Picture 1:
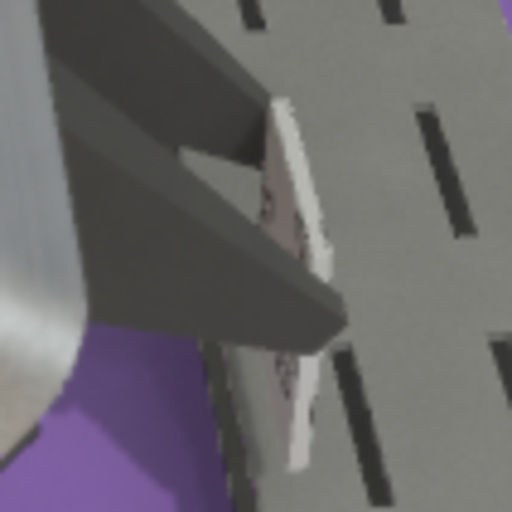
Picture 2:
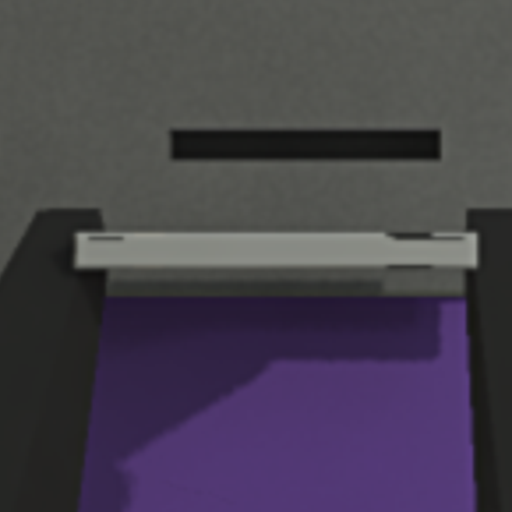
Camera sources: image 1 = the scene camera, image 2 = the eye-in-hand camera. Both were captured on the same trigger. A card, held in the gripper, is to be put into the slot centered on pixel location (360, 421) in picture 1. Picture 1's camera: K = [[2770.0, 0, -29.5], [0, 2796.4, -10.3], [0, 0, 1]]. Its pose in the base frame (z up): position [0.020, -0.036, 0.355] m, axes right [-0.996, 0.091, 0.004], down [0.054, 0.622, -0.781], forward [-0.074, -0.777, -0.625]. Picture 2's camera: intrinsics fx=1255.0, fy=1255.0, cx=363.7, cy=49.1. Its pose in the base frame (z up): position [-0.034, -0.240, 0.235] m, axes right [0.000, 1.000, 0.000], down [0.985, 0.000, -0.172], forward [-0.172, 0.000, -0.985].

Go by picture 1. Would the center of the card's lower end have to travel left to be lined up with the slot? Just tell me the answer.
no
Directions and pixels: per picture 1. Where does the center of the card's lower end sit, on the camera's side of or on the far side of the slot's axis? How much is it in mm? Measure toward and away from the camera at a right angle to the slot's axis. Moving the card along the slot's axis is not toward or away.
2.9 mm to the camera's side
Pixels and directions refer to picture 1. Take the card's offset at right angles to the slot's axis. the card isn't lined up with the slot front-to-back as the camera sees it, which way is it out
forward, toward the camera
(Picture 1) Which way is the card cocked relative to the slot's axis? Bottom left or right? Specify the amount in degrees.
0.0°
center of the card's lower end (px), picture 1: (277, 388)
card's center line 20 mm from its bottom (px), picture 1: (291, 258)
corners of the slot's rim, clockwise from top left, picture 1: (327, 342), (351, 341), (396, 505), (370, 507)
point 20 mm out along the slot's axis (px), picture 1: (377, 294)
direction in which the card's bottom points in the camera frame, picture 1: [0.00, 0.78, 0.62]
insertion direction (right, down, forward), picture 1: [0.00, 0.78, 0.62]
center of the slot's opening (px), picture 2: (304, 144)
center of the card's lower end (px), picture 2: (301, 255)
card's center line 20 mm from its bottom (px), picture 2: (287, 252)
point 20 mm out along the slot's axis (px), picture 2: (292, 119)
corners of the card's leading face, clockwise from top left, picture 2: (160, 243), (443, 243), (443, 268), (159, 268)
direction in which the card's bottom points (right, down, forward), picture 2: [0.00, 0.17, 0.99]
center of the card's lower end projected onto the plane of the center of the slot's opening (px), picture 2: (305, 256)
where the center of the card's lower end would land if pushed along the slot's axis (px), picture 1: (273, 428)
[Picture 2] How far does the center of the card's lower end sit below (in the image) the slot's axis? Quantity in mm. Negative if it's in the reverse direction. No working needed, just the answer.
+10.0
